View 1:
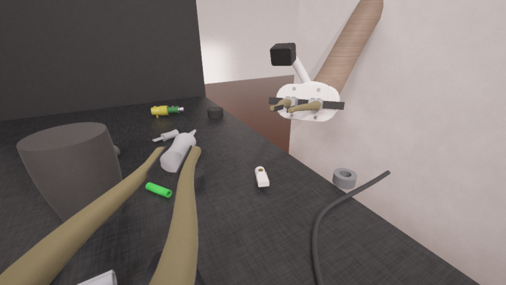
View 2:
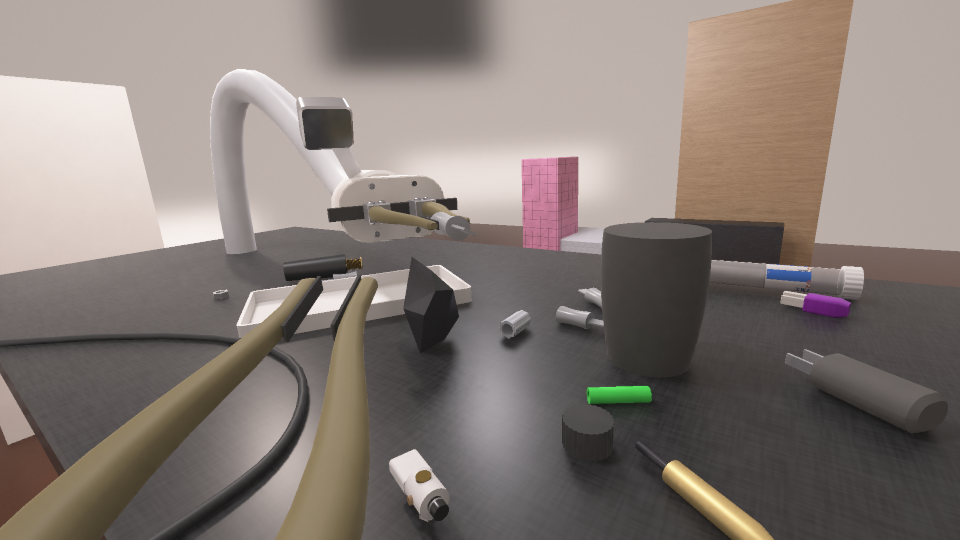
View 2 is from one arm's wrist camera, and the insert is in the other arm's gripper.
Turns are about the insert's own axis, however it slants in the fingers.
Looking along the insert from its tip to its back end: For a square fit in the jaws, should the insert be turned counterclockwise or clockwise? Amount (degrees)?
30.1 degrees counterclockwise
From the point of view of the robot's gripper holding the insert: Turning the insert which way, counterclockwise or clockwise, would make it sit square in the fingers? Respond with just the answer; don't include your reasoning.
clockwise
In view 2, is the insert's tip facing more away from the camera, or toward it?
toward
